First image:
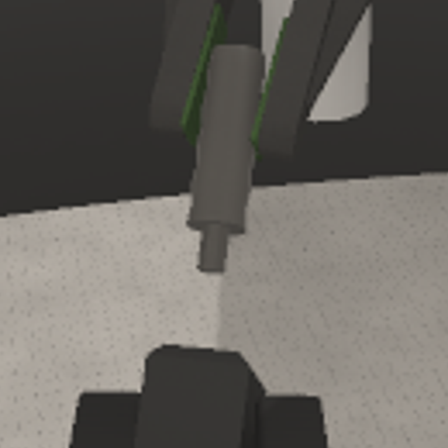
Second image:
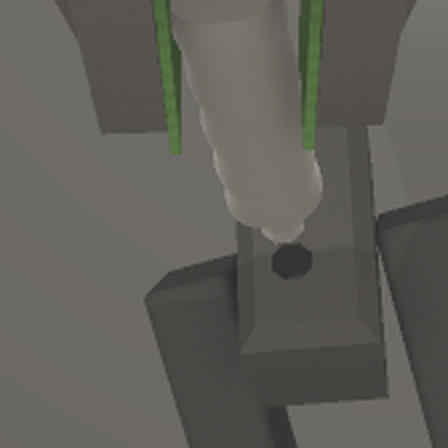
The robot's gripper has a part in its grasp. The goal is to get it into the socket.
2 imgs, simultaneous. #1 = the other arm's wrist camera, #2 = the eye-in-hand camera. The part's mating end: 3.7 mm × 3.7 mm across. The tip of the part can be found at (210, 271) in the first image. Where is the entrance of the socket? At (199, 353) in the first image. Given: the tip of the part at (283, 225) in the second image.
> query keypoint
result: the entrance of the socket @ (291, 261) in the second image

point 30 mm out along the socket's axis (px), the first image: (226, 150)
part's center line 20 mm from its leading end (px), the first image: (228, 135)
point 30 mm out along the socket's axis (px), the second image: (246, 78)
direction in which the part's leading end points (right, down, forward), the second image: [0.19, 0.41, 0.89]
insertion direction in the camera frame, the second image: [0.18, 0.41, 0.89]
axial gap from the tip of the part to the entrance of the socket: 11.3 mm
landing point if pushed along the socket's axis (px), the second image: (297, 283)
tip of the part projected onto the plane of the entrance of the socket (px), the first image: (200, 351)
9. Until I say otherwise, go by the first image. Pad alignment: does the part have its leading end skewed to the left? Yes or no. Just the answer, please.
no
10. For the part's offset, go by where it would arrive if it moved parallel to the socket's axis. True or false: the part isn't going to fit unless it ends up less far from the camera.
False
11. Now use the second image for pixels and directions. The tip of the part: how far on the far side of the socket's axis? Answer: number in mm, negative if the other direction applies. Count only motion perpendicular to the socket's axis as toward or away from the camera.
-2.6
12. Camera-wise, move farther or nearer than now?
Farther
